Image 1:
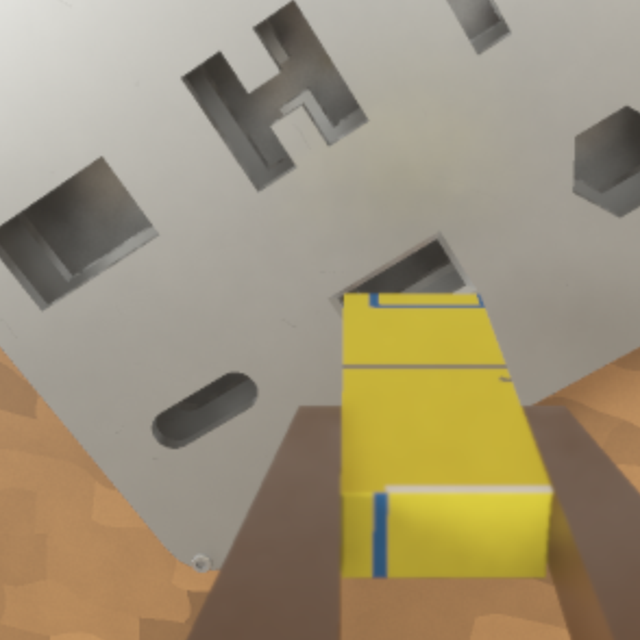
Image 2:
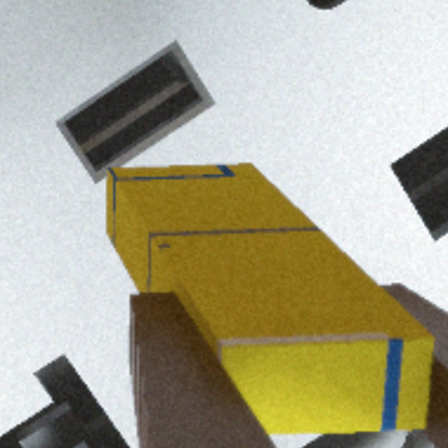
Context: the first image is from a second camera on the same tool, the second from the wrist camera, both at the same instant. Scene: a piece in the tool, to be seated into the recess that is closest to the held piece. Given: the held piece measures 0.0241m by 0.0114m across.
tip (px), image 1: [410, 323]
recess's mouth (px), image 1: [401, 294]
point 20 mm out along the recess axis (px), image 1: [402, 326]
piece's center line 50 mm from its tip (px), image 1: [429, 440]
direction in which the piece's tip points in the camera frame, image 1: [0.00, -0.41, 0.91]
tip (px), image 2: [177, 197]
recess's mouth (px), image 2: [135, 112]
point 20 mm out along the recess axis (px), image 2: [160, 135]
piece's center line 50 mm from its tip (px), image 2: [261, 304]
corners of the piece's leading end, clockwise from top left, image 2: [106, 167], [250, 162], [247, 227], [105, 232]
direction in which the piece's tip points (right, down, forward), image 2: [-0.05, -0.29, 0.96]
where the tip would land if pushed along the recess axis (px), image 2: [129, 148]
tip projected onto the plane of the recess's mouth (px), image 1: [407, 262]
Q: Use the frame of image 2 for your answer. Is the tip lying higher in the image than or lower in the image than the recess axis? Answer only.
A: lower
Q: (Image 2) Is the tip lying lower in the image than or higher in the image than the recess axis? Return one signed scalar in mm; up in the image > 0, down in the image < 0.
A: -7.0
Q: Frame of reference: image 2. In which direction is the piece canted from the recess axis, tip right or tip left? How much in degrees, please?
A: right, 1.9 degrees
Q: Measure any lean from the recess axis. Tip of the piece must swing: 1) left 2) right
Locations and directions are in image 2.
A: 1
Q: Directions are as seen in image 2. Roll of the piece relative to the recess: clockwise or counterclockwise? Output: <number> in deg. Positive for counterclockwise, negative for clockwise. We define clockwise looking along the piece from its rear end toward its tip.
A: -32.7
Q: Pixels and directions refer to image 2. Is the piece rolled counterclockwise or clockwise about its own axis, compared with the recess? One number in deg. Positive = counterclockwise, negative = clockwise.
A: -32.7
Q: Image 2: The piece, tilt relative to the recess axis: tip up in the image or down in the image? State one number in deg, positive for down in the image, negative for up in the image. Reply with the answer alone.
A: -1.5
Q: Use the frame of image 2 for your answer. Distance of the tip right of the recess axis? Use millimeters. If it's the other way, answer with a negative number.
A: -0.9
